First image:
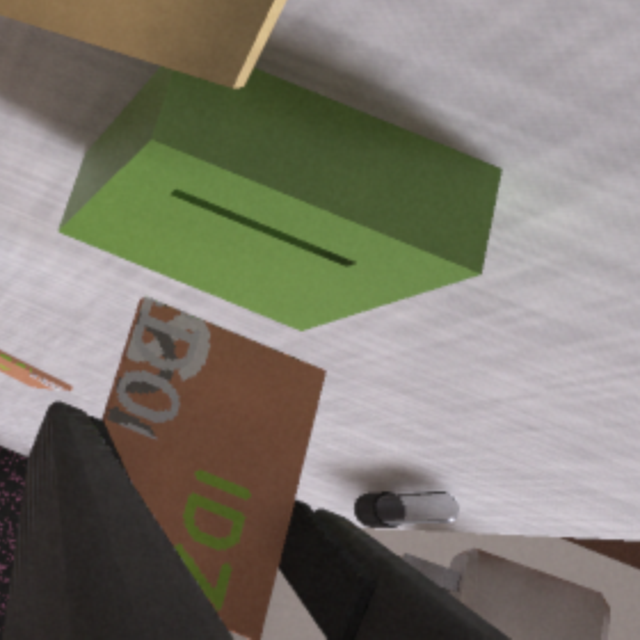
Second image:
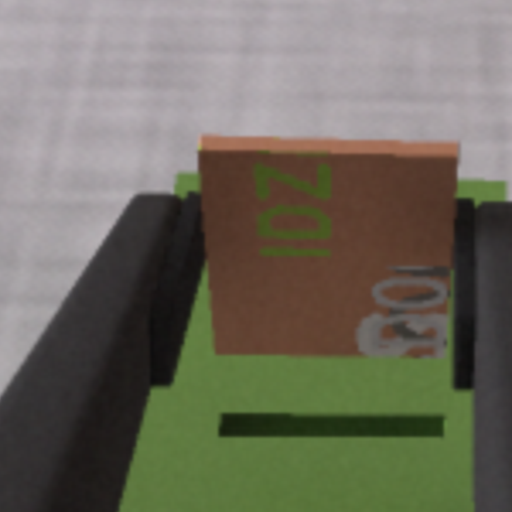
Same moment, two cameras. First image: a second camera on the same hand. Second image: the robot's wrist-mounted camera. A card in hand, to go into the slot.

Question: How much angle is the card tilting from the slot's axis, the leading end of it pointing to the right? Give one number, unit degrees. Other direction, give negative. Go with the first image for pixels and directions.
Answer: 0
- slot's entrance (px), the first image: [262, 228]
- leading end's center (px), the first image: [232, 333]
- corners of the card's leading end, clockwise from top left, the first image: [140, 298], [145, 295], [326, 370], [319, 371]
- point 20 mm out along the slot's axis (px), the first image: [220, 378]
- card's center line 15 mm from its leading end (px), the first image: [199, 453]
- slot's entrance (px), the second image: [332, 425]
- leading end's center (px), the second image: [331, 349]
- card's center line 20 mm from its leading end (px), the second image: [330, 228]
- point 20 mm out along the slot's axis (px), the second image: [331, 317]
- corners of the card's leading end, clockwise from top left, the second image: [217, 339], [445, 342], [445, 359], [214, 355]
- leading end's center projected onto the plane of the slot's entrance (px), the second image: [332, 425]
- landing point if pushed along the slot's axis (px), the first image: [262, 228]
